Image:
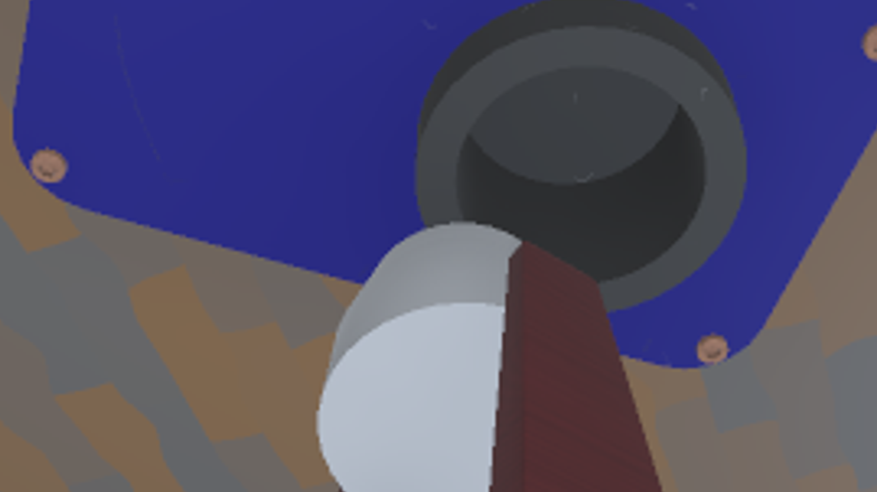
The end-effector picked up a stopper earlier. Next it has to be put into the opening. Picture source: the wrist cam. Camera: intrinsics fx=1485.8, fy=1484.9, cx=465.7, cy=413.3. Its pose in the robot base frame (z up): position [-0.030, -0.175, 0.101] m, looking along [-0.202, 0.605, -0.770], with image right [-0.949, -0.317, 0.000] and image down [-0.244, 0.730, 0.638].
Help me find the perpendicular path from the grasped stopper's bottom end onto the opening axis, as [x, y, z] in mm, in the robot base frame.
[-10.4, -16.0, 0.0]
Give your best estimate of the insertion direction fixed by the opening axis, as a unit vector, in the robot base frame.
[0.00, 0.00, -1.00]
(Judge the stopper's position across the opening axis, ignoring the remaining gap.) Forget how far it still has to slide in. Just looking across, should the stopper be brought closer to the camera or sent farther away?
closer
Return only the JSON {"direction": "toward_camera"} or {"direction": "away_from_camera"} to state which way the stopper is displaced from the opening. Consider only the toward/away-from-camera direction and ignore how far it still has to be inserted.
{"direction": "away_from_camera"}
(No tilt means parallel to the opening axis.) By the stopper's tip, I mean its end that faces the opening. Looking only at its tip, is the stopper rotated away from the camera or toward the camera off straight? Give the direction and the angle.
Away from the camera, 4°
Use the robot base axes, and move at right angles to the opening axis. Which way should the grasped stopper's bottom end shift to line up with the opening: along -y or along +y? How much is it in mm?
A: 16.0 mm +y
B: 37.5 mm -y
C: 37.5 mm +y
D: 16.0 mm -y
D
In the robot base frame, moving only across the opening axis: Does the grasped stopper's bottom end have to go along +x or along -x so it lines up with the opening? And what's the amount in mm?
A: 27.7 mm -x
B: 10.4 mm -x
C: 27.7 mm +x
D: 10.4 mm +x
B
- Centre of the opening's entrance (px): [580, 181]
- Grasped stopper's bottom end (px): [461, 307]
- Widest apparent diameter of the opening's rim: 251 px
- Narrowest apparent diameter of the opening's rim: 216 px
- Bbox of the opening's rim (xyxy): [455, 66, 706, 284]
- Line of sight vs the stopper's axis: 32°
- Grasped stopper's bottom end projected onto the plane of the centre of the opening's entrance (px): [461, 260]
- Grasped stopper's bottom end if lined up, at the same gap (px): [585, 226]
